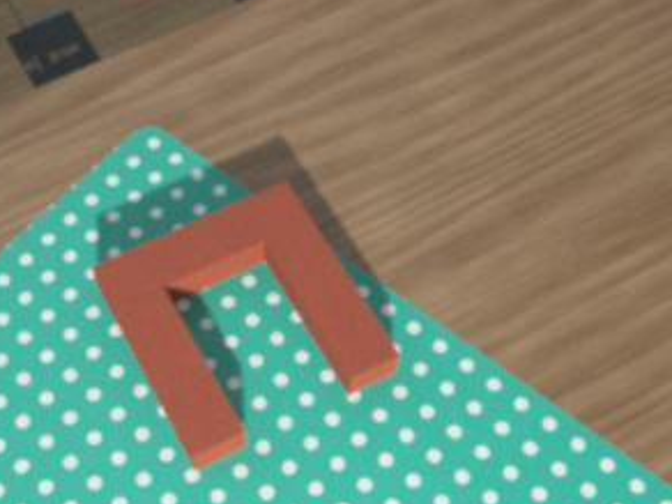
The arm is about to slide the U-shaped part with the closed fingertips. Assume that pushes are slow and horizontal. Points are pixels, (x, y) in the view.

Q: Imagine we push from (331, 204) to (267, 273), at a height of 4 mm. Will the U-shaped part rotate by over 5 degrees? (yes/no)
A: no
